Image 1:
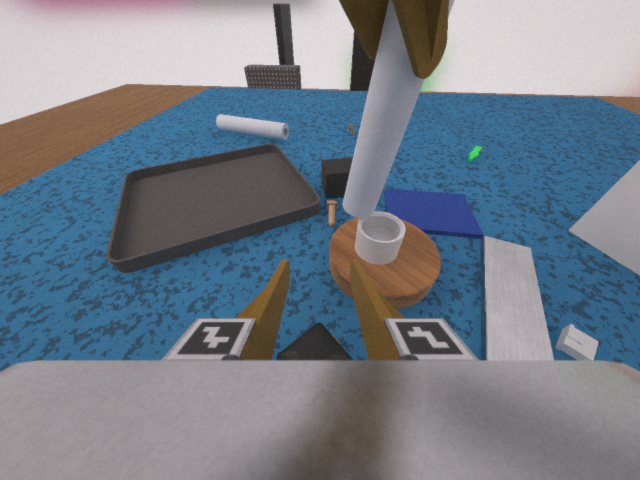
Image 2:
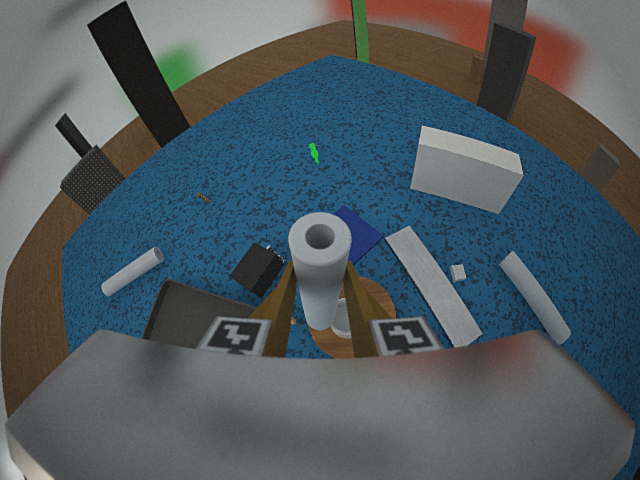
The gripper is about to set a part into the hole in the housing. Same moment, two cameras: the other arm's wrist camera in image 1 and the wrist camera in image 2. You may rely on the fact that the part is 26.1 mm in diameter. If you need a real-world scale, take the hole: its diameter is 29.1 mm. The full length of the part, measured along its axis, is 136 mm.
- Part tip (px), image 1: [358, 206]
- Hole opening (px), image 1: [381, 225]
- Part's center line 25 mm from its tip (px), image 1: [366, 180]
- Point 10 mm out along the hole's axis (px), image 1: [383, 215]
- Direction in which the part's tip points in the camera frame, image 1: [-0.10, 0.63, 0.77]
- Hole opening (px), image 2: [346, 316]
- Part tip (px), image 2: [319, 316]
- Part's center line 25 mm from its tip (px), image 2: [319, 309]
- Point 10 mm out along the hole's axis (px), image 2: [346, 313]
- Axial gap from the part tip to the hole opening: 5.0 mm
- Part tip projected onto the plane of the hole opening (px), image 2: [320, 317]
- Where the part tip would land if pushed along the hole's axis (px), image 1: [358, 211]
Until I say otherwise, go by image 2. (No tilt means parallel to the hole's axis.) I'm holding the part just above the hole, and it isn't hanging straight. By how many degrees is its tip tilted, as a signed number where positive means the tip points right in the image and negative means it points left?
-8.1°
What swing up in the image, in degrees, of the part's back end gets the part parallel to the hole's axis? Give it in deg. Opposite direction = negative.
-1.3
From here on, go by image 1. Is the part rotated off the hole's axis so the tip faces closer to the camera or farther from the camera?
Farther
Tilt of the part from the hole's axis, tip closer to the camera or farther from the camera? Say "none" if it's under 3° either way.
Farther
